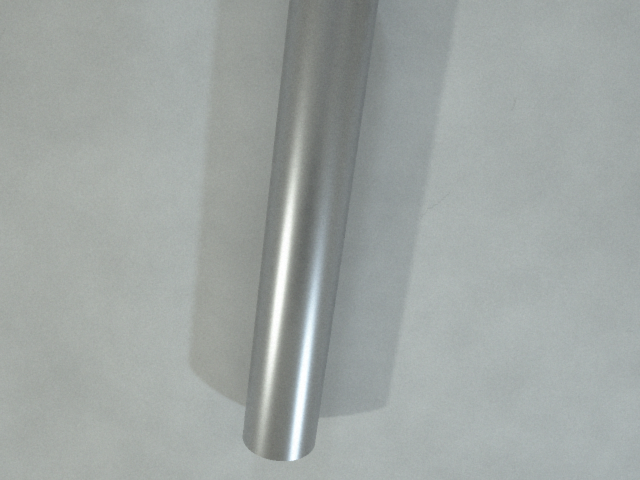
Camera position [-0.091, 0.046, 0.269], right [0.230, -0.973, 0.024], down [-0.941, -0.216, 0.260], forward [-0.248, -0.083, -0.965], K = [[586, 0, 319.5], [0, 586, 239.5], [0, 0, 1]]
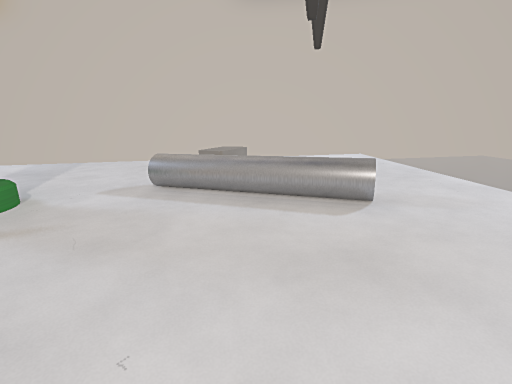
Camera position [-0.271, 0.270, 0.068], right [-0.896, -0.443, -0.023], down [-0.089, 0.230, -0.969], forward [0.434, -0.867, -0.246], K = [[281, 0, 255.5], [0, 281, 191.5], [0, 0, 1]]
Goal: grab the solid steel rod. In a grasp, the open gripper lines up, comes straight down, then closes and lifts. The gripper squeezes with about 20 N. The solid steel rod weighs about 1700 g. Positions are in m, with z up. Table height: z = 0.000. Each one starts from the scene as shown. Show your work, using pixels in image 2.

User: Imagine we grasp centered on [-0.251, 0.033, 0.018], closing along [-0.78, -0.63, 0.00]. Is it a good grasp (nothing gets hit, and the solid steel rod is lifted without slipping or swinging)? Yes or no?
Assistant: Open fingertips: [318, 185] and [409, 179]
Their height above the table: 0.018 m
Way in: clear.
The fingers overlap it by 0.018 m from their tips.
They meet a corner or a slope.
That's too steep for friction to hold.
Answer: No

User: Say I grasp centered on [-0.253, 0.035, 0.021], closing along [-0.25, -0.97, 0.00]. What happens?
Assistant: Open fingertips: [346, 188] and [383, 171]
Their height above the table: 0.021 m
Way in: clear.
The fingers overlap it by 0.015 m from their tips.
They meet a corner or a slope.
That's too steep for friction to hold.
Answer: It slips out as the fingers close.
